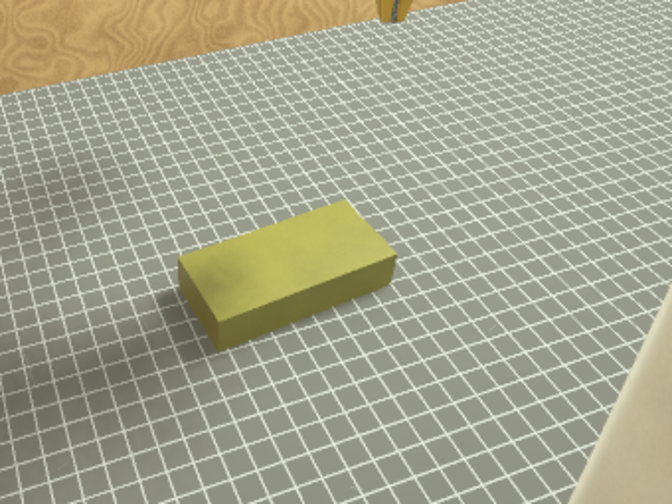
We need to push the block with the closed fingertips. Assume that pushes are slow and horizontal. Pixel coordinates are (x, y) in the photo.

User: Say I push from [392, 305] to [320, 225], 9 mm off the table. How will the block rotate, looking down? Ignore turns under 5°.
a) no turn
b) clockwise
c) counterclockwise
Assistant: c
